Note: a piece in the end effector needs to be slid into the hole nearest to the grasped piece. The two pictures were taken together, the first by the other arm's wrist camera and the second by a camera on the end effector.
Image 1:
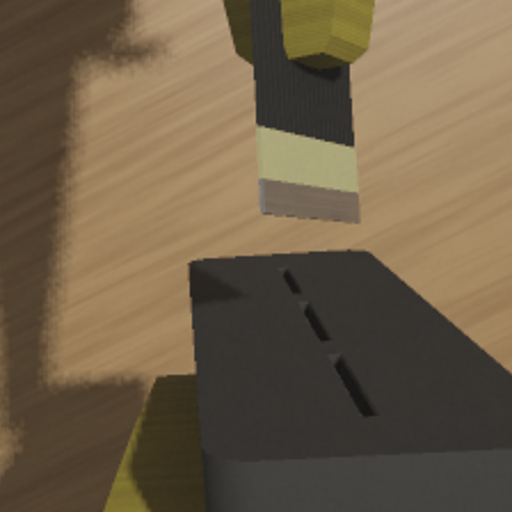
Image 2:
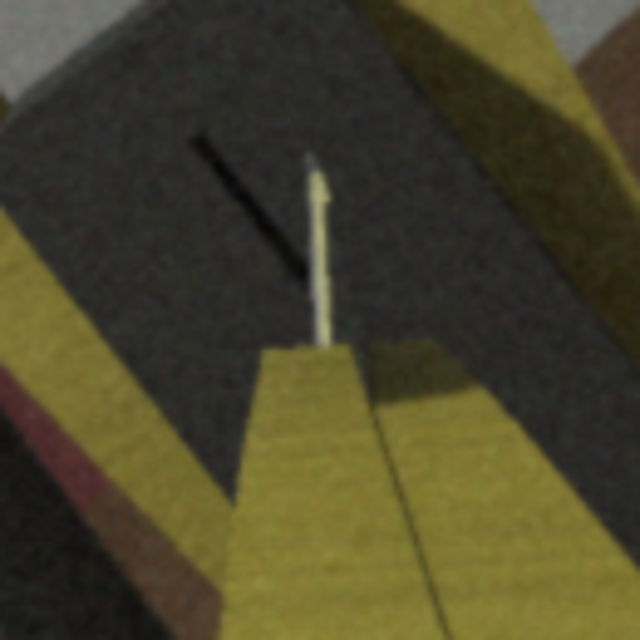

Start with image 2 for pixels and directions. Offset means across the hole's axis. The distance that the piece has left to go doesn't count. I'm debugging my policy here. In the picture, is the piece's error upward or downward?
Upward

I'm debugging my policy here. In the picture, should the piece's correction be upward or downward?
Downward

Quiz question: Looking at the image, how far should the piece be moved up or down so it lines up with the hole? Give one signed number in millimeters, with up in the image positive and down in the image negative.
-1 mm

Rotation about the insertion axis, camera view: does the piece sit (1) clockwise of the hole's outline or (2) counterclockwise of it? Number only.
1

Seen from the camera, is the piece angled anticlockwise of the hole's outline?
No

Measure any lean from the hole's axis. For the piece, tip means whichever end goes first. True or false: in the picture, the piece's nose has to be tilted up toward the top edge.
False

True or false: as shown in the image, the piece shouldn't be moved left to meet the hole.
False

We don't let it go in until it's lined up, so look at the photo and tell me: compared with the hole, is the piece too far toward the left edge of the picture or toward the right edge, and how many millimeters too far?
Toward the right edge, 3 mm

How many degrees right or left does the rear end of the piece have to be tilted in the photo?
6° left.

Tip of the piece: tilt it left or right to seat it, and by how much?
Right by 6°
